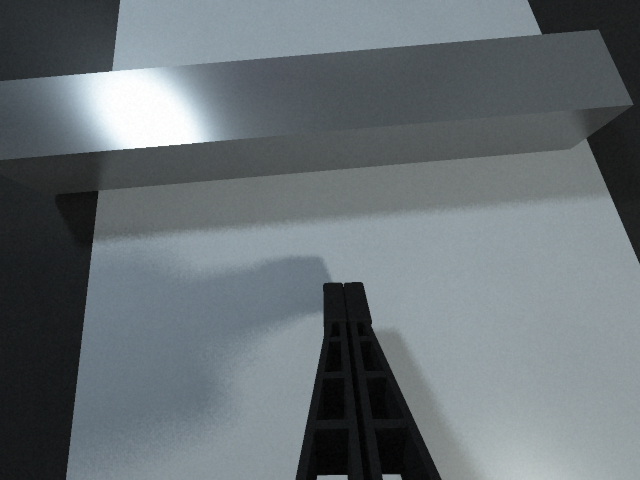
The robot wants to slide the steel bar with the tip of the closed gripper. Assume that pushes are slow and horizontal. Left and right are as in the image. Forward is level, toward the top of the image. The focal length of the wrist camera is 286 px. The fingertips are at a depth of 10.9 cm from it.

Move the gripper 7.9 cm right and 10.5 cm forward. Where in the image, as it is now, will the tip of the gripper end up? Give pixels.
(505, 76)

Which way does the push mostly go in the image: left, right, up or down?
up

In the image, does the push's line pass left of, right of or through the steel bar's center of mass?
Right of it

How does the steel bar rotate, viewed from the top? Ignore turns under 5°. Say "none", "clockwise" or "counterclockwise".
counterclockwise
